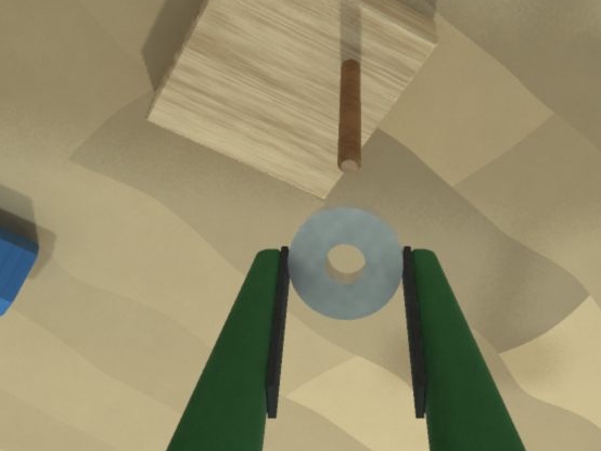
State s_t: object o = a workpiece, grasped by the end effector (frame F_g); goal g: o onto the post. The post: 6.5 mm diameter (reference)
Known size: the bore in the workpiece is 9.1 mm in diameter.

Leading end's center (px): [347, 254]
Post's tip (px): [349, 166]
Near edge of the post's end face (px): [349, 160]
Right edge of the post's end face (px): [357, 166]
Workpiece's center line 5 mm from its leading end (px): [346, 260]
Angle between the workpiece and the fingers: 22.9°
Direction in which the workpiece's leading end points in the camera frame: [0.07, -0.10, 0.99]
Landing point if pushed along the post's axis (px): [349, 162]
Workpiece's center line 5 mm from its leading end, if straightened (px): [347, 269]

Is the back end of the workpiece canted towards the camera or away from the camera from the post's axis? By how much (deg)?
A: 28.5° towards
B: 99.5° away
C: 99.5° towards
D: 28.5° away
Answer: A

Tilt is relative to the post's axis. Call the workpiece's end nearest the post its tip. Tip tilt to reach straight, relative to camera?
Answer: 28.5° toward the camera.

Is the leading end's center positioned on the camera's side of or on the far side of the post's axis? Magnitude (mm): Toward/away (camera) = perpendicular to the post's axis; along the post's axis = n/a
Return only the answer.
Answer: 1.5 mm to the camera's side

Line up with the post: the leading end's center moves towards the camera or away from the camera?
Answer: Away

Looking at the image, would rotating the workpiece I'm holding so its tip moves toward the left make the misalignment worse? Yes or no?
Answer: No

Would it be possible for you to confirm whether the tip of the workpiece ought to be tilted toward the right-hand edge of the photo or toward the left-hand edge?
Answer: It ought to be tilted toward the left-hand edge.
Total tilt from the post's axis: 28.7°
